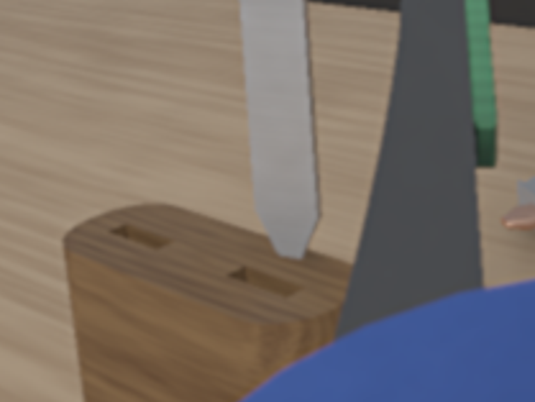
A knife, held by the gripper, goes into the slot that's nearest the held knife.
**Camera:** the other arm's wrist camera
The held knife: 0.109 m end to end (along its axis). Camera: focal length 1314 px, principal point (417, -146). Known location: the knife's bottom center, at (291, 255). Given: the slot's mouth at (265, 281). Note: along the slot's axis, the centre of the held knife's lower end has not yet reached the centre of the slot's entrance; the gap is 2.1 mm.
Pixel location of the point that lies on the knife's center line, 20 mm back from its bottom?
(283, 147)
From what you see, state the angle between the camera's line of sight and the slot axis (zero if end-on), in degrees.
66
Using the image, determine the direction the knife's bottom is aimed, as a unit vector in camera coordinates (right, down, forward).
[0.06, 0.99, 0.09]
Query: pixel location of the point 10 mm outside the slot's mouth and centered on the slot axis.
(258, 227)
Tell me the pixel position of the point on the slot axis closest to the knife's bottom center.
(263, 270)
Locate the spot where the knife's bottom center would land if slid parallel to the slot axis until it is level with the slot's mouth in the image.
(292, 266)
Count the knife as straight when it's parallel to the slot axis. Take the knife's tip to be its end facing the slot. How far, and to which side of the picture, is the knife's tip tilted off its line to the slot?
2° to the left
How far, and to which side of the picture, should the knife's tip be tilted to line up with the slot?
2° to the right
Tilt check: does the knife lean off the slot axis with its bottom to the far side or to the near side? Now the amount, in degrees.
1° to the near side
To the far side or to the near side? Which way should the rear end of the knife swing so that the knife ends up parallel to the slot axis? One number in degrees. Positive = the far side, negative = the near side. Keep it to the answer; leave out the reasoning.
-1
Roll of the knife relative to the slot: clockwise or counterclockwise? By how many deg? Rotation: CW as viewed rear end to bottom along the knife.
15° counterclockwise
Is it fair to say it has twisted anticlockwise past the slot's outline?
Yes
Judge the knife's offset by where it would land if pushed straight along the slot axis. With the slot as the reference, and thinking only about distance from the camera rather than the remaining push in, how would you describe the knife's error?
Further from the camera than the target
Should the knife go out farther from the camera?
No
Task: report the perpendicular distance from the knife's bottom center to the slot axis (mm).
6.7
